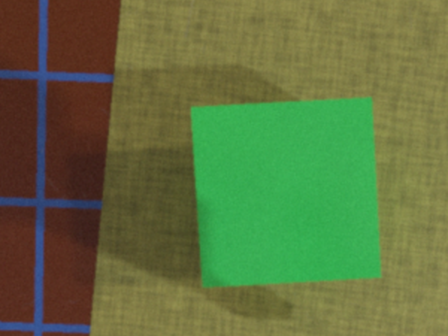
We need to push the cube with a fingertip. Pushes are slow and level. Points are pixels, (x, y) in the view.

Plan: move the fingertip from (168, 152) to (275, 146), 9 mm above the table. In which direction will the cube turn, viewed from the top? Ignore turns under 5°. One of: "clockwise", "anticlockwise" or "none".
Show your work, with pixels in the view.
In the view, it goes mostly right.
The center of mass is at (291, 198).
The push's line passes above the center of mass.
Pushing right, above the center of mass, turns it clockwise.
Answer: clockwise
